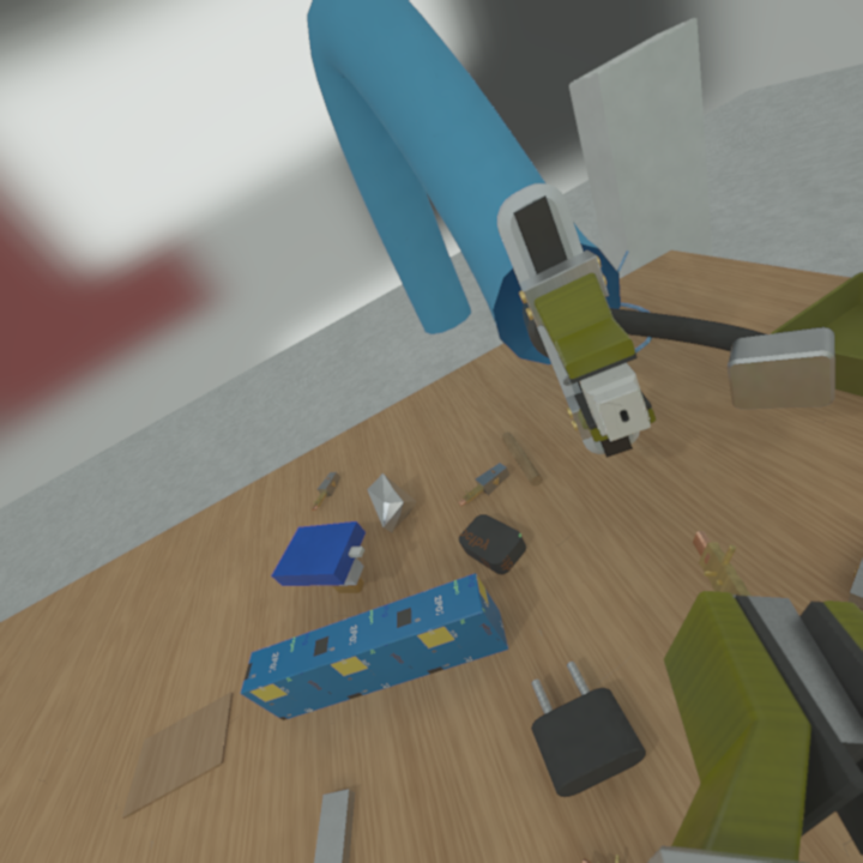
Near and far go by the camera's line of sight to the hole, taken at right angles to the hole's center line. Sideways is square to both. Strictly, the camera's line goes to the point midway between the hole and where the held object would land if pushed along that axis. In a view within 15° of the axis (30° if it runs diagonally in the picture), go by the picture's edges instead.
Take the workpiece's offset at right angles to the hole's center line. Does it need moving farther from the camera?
No.

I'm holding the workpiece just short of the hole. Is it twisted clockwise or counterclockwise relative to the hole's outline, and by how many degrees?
Clockwise, 27 degrees.

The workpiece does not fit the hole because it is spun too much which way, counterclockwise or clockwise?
clockwise

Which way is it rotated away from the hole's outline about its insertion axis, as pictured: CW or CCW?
CW
